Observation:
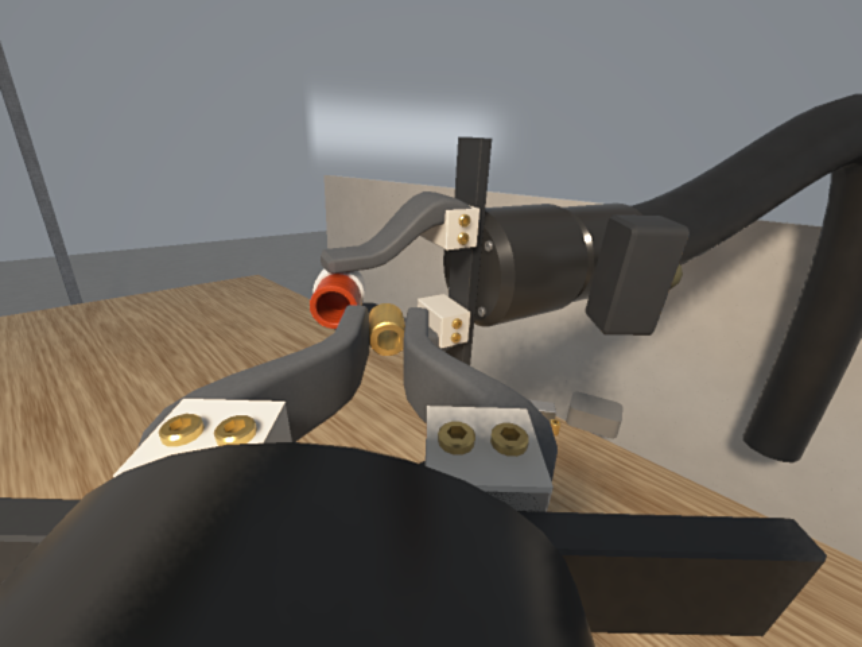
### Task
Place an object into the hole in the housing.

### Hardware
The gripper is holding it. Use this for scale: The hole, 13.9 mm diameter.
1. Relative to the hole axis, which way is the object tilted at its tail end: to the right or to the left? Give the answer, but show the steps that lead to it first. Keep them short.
Leading end at (386, 318)
10 mm back along its center line: (387, 333)
If it were straight, that would be at (384, 333)
The difference has a component of 2.6 px to the right
At about 3.32 px/mm, that's 2.6 / 3.32 = 0.8 mm
Its tail end leans asin(0.8 / 10) = 5° that way, so its leading end points to the left
Final answer: Right
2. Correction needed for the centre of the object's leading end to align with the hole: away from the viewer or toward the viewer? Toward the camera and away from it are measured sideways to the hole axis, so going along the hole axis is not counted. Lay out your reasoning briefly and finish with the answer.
Leading end at (386, 318), hole at (333, 308)
Gap along the axis ≈ 28.5 mm
Pushed straight in, it lands at (388, 286)
Its miss has a component of 34.3 px toward the viewer
Scale that way ≈ 2.32 px/mm
Offset = 34.3 / 2.32 = 14.8 mm
Final answer: Away
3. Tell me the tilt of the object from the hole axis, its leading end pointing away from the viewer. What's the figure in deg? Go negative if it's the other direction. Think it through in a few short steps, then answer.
Leading end at (386, 318)
10 mm back along its center line: (387, 333)
If it were straight, that would be at (384, 333)
The difference has a component of 0.7 px toward the viewer
At about 2.93 px/mm, that's 0.7 / 2.93 = 0.2 mm
Its tail end leans asin(0.2 / 10) = 1° that way, so its leading end points away from the viewer
Final answer: 1
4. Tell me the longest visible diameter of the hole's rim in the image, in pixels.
36 px
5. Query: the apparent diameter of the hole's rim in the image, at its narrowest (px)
31 px
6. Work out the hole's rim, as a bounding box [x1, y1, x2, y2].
[315, 292, 351, 323]
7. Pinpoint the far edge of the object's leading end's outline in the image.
(382, 333)
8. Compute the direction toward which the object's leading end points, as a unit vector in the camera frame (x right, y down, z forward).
[-0.15, -0.45, 0.88]
